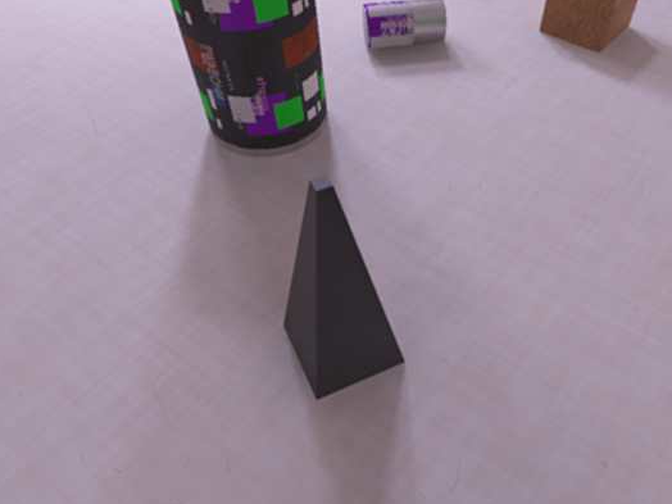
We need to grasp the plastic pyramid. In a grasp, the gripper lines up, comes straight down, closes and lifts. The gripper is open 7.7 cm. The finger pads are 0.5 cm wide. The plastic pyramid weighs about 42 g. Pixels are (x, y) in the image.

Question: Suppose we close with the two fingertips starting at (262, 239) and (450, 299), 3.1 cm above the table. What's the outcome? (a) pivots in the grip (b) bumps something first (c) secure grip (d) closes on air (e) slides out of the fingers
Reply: e
